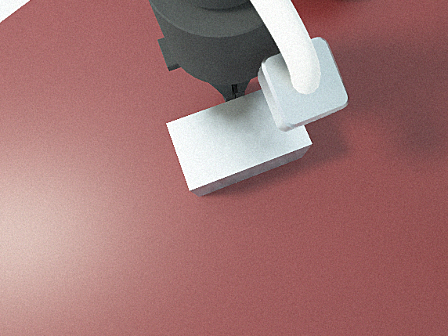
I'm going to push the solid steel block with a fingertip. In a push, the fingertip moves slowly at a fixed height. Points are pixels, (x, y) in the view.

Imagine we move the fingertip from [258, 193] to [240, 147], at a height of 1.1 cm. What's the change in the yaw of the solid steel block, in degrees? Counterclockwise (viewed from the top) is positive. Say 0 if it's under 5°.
0
